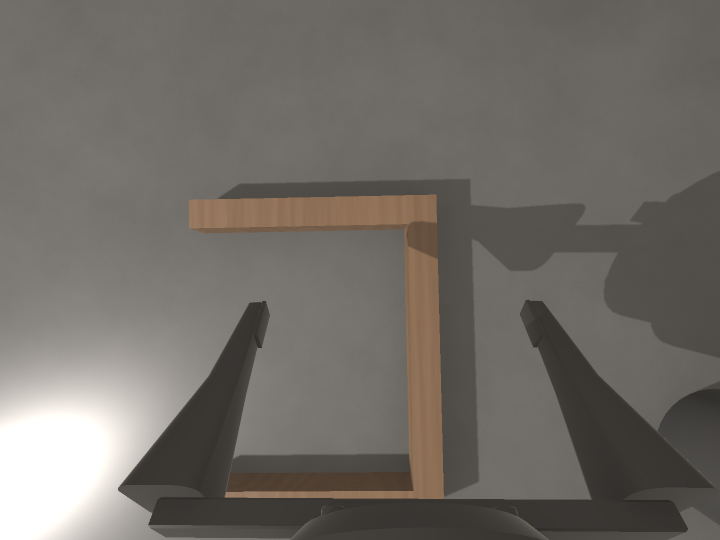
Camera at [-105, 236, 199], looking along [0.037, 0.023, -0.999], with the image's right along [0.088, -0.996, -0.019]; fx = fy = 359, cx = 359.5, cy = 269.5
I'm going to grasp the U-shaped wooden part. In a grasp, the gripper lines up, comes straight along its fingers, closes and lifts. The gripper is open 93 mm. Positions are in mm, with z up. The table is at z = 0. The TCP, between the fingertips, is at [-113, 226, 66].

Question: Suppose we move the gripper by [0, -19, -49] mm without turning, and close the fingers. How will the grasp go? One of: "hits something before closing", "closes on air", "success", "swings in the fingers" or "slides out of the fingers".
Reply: success

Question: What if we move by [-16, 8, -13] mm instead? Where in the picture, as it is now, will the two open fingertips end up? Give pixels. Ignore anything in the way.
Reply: [252, 343] and [483, 343]

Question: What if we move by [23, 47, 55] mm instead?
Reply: [0, 202] and [418, 198]

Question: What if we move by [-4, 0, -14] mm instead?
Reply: [276, 314] and [506, 313]

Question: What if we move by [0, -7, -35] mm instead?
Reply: [303, 304] and [505, 303]
